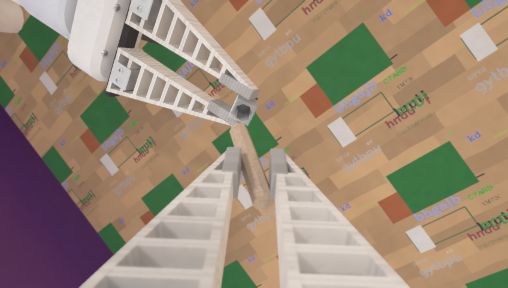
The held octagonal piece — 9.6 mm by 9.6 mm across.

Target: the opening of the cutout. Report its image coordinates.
(242, 112)

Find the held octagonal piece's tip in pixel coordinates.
(238, 130)

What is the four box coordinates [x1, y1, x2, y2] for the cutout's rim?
[234, 104, 251, 120]

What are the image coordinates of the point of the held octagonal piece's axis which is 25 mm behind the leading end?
(248, 157)

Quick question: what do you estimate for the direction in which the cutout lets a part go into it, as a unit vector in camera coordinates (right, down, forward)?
[0.02, -0.42, 0.91]

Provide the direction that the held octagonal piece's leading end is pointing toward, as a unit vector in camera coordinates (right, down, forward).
[-0.24, -0.61, 0.76]

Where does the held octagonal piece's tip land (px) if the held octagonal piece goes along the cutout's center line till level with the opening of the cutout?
(240, 116)

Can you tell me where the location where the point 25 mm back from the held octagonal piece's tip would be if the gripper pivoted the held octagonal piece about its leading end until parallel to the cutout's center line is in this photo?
(234, 148)

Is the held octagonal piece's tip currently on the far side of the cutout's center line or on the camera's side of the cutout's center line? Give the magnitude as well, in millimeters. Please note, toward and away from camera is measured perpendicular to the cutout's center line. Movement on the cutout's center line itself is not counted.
2.6 mm to the far side

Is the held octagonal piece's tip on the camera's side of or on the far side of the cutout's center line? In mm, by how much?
2.6 mm to the far side

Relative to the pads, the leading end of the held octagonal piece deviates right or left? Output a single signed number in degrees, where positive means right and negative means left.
-16

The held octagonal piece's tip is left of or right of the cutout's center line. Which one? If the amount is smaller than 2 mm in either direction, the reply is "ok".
ok

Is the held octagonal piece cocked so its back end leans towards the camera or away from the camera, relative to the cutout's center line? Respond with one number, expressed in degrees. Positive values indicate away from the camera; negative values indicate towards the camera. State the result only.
+11

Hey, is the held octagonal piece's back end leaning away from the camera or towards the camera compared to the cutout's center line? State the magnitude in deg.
11° away
